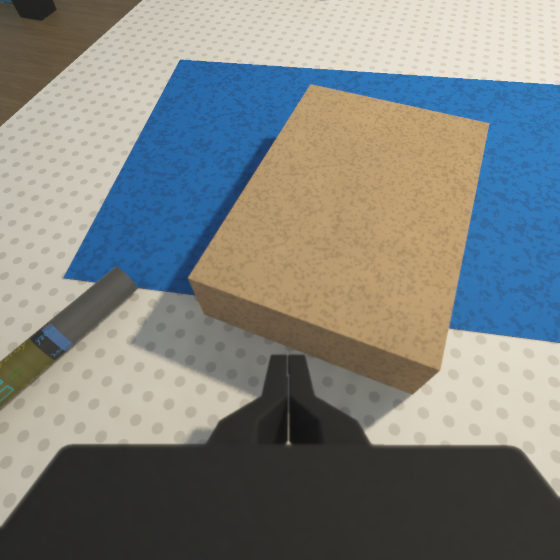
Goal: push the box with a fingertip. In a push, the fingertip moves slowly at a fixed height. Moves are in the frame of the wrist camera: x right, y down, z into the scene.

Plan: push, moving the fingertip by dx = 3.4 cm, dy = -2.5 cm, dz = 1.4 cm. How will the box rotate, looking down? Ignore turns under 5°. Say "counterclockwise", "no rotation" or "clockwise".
counterclockwise
